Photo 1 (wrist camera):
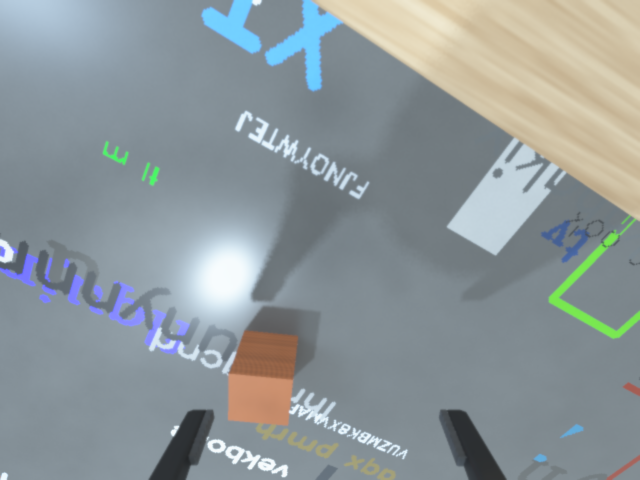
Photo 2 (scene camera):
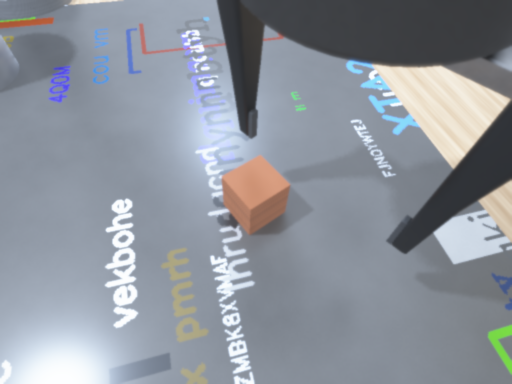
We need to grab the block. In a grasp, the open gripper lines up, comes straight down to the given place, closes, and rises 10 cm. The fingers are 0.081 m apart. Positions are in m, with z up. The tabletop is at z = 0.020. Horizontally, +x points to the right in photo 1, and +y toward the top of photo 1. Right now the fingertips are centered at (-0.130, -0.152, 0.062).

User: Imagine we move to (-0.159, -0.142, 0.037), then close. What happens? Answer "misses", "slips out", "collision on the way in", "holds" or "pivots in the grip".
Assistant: misses

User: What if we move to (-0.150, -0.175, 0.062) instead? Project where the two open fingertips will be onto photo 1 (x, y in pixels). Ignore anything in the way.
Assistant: (169, 453) and (377, 454)

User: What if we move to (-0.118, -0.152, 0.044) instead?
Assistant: (255, 376) and (453, 375)

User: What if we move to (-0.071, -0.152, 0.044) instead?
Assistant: (369, 376) and (568, 376)
